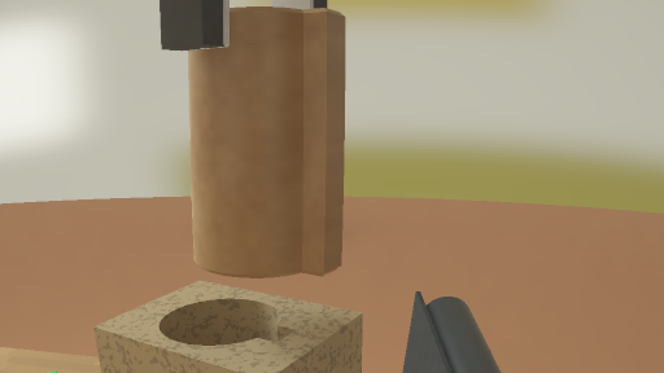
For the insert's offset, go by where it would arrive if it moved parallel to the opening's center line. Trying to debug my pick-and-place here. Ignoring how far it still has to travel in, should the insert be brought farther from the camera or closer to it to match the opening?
Farther
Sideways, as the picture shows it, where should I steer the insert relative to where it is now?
Further left
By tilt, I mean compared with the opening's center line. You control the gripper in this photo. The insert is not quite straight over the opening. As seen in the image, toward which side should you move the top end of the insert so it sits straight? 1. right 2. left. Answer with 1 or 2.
2
